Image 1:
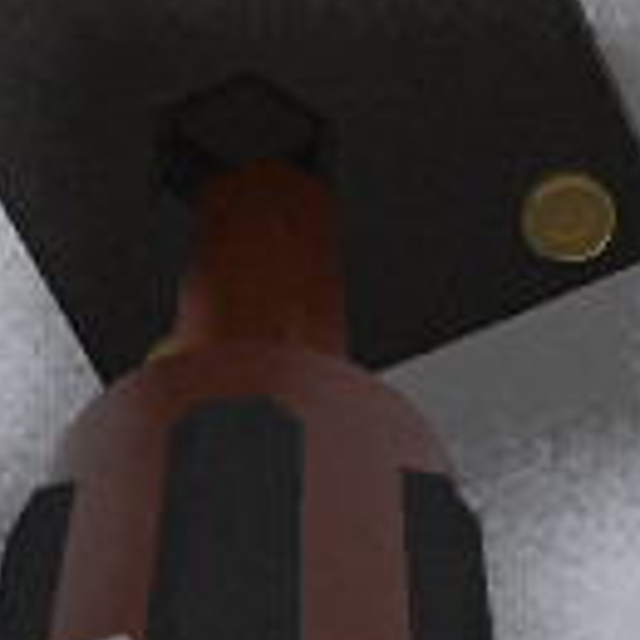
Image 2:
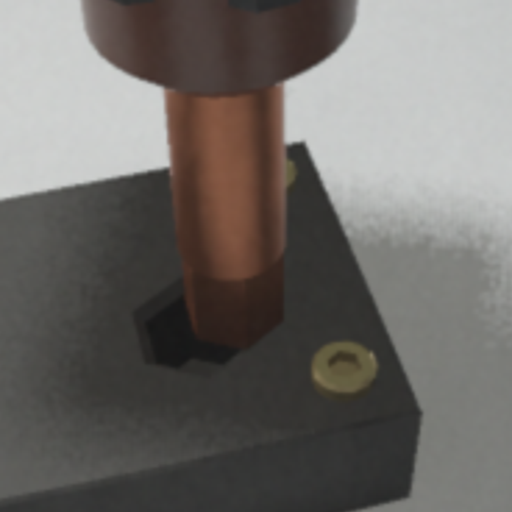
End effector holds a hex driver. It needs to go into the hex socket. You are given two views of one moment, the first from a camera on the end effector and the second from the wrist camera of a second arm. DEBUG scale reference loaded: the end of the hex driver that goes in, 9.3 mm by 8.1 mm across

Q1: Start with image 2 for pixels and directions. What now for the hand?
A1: Move the hex driver 3.5 mm to the left. Then guide it straight in.
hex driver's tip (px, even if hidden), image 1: (265, 219)
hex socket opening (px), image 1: (242, 166)
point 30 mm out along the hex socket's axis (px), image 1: (225, 413)
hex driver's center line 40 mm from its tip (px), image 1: (248, 591)
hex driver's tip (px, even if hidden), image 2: (234, 314)
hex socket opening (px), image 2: (196, 325)
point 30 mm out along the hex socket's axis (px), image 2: (175, 67)
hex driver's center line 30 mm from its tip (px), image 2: (222, 54)
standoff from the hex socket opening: 0.6 mm
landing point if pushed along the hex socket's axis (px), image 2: (235, 318)
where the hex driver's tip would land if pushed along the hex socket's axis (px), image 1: (265, 215)

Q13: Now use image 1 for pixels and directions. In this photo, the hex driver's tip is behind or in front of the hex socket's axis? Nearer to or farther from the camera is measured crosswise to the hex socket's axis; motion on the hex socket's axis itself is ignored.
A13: behind

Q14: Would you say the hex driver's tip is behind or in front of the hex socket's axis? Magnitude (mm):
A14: behind, 3.2 mm
